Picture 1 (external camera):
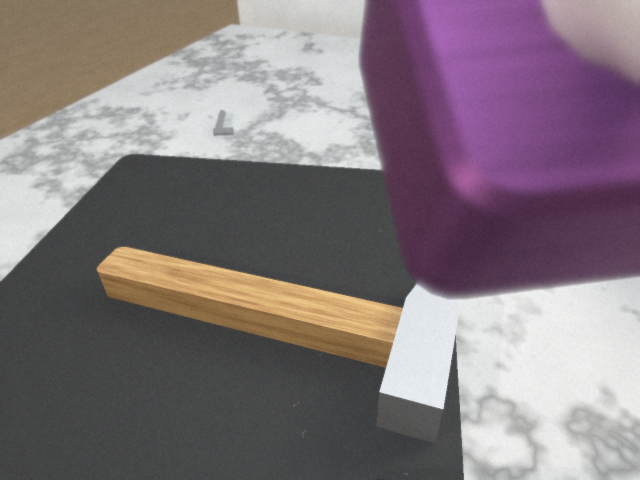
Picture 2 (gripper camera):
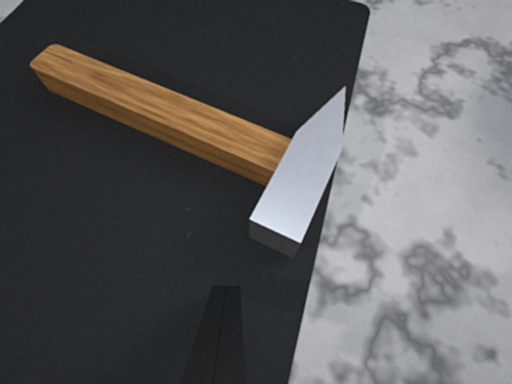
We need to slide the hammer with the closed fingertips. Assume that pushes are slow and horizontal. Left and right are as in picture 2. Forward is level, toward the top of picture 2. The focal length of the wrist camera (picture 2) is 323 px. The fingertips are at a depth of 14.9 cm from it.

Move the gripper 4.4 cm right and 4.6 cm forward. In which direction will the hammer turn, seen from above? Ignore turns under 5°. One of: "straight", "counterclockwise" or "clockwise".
counterclockwise

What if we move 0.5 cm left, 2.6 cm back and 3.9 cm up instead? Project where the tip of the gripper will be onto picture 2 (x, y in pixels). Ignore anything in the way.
(201, 354)

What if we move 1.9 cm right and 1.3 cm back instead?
(267, 320)

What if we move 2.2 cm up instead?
(223, 281)

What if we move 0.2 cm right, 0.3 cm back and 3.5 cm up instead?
(227, 282)

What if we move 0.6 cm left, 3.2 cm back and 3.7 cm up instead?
(198, 373)
